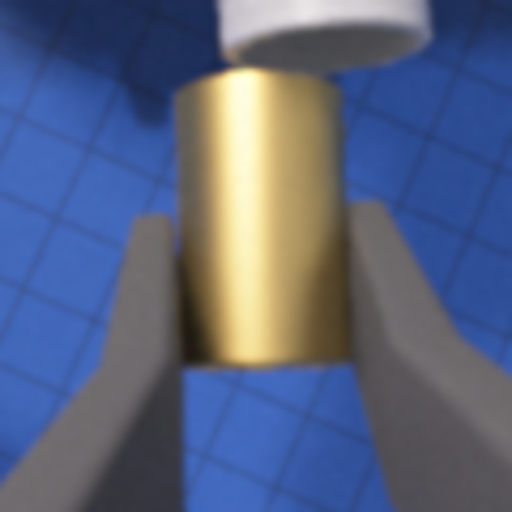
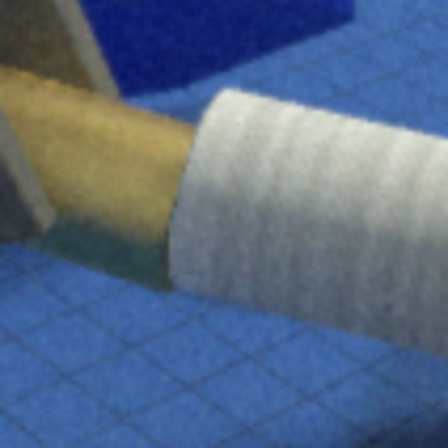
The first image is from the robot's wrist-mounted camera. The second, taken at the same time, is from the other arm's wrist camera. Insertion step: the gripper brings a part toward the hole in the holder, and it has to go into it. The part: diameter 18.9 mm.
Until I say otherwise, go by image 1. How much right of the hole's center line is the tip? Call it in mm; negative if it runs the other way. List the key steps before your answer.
Tip at (259, 97), hole at (327, 50)
Gap along the axis ≈ 2.9 mm
Pushed straight in, it lands at (257, 72)
Its miss has a component of 70.5 px left
Scale that way ≈ 9.12 px/mm
Offset = 70.5 / 9.12 = 7.7 mm
So: -7.7

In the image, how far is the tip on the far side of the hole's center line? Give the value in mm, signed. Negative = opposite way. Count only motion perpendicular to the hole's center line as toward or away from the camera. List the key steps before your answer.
Image 1: tip at (259, 97), hole at (327, 50)
Image 2: tip at (193, 213), hole at (203, 189)
Let g be the gap along the axis, d the offset away from image 1's camera, and s the offset to the right in image 1
s ≈ -7.7 mm
In image 1 it looks 4.5 mm out along the axis: 0.97 g + 0.25 d + 0.01 s = 4.5
In image 2 it looks 2.9 mm across the axis (down is positive): 0.89 d + 0.45 s = 2.9
Solving: g = 2.9 mm, d = 7.2 mm
So: 7.2

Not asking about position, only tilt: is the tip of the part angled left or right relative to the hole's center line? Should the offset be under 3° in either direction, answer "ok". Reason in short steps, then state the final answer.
Tip at (259, 97)
30 mm back along its center line: (266, 364)
If it were straight, that would be at (278, 363)
The difference has a component of 11.8 px left
At about 9.11 px/mm, that's 11.8 / 9.11 = 1.3 mm
Its back end leans asin(1.3 / 30) = 2° that way, so its tip points right
So: ok
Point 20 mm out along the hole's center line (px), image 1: (341, 237)
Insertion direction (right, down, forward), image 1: [-0.07, -0.99, 0.09]
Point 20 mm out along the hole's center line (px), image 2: (29, 146)
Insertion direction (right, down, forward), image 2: [0.95, 0.21, -0.23]
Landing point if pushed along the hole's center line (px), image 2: (217, 219)

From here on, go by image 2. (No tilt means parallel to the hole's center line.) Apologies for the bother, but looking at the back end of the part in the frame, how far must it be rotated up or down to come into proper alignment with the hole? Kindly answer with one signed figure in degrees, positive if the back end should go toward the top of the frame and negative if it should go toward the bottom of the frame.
-4°

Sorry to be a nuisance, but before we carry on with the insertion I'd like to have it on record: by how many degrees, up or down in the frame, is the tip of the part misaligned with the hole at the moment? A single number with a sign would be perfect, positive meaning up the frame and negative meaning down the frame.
-4°

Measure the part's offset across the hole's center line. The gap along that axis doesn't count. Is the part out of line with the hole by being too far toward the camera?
No

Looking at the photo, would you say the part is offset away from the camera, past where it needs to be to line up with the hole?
Yes
